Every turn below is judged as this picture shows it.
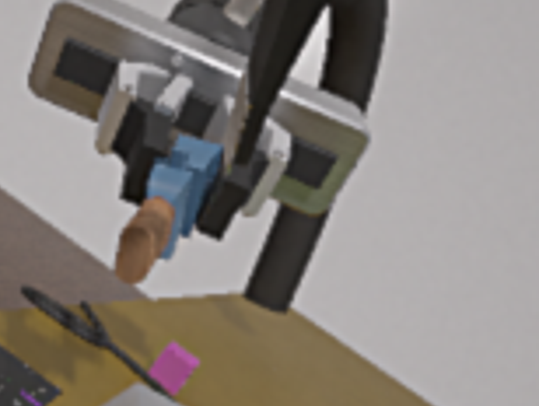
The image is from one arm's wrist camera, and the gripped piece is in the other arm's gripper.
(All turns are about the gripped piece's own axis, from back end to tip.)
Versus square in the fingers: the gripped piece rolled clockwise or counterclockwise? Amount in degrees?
counterclockwise, 13°

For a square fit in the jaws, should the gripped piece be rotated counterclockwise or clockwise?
clockwise
